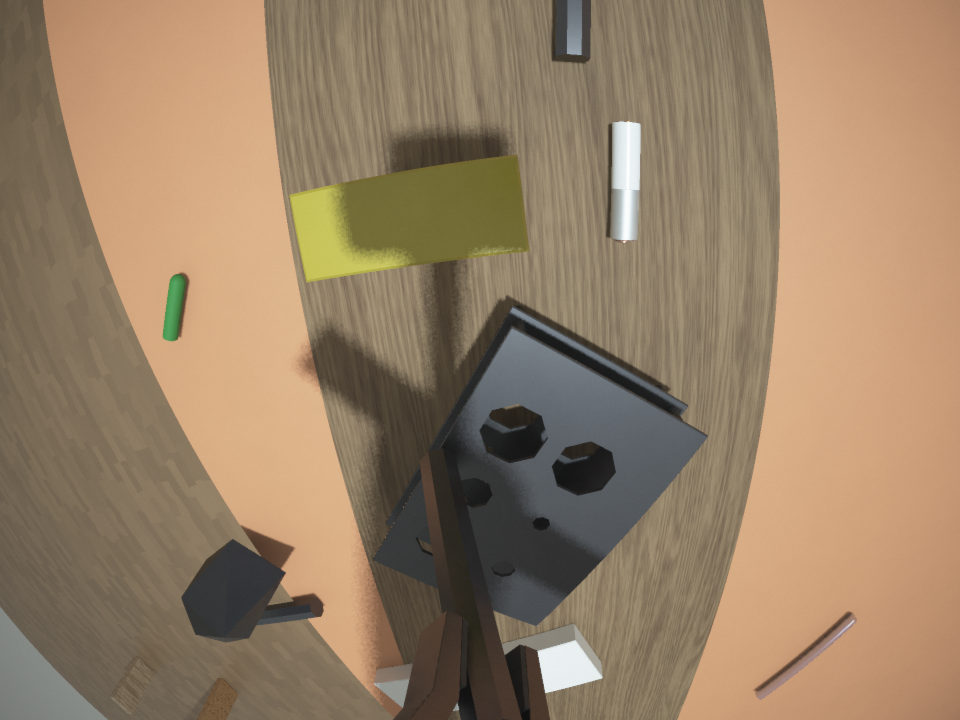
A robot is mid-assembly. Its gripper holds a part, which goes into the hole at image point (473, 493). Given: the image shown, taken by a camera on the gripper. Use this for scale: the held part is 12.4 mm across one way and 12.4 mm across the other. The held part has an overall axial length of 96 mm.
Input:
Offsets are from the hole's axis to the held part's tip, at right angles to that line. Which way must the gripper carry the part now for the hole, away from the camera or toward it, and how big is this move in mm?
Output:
Away from the camera, 11.8 mm.
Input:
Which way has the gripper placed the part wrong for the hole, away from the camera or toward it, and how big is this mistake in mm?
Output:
Toward the camera, 11.8 mm.
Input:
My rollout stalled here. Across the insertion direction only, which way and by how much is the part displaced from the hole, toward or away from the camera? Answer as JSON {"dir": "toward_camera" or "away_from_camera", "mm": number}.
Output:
{"dir": "toward_camera", "mm": 11.8}
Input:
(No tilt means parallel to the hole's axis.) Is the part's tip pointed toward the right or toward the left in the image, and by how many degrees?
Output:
Toward the left, 15°
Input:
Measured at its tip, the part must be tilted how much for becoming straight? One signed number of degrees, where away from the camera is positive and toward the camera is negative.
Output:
+2°
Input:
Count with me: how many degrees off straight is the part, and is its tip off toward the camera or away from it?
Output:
2 degrees, toward the camera.
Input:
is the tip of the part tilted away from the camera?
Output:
no
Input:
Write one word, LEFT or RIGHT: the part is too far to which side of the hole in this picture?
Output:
LEFT
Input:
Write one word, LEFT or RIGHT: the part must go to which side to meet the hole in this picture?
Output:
RIGHT
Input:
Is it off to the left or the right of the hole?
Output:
left
